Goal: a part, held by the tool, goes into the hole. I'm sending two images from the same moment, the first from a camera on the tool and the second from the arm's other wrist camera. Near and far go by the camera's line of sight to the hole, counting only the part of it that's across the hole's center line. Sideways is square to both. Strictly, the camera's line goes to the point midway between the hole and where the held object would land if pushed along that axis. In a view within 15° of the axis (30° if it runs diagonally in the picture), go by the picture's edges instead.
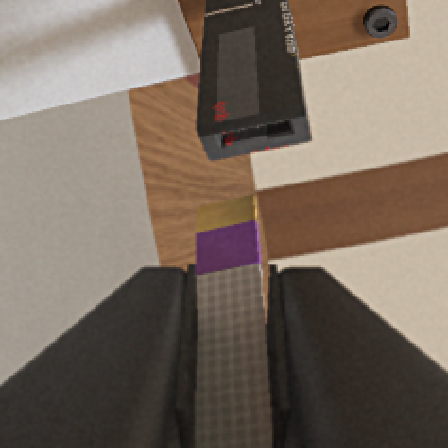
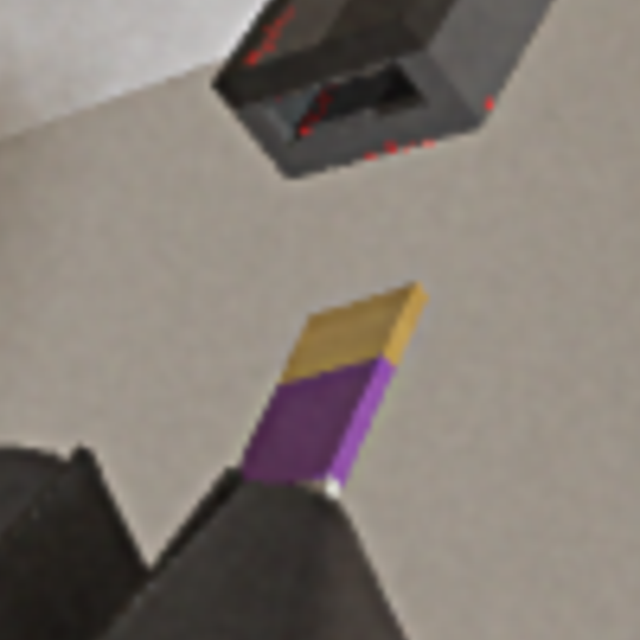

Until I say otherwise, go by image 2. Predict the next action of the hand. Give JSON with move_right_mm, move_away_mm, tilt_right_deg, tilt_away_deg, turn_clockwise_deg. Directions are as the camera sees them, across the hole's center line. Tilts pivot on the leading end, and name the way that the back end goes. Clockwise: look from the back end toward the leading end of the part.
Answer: {"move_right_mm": -5.2, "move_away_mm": -9.6, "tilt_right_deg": -1, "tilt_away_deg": 2, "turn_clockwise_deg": 3}
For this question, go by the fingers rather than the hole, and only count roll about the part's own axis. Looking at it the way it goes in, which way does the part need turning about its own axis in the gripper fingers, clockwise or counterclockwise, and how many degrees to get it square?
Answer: 18° clockwise
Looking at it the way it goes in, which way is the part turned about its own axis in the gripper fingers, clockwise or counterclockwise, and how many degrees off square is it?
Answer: 18° counterclockwise
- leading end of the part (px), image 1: (225, 202)
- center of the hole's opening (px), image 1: (254, 134)
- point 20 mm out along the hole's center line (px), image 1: (261, 291)
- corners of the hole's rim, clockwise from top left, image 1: (217, 136), (289, 122), (291, 132), (221, 146)
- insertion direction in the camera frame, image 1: [0.00, -0.66, 0.75]
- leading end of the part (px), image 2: (368, 305)
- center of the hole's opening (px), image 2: (340, 104)
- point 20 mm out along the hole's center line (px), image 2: (105, 524)
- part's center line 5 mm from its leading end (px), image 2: (324, 396)
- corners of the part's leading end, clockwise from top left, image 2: (310, 315), (417, 282), (429, 295), (322, 327)
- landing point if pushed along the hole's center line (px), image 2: (379, 284)
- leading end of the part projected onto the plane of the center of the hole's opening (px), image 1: (225, 195)
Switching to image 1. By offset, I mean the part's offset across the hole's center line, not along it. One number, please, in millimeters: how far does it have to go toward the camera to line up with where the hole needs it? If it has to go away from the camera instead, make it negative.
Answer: +10.3 mm
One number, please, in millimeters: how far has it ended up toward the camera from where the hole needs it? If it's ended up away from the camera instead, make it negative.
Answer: -10.3 mm
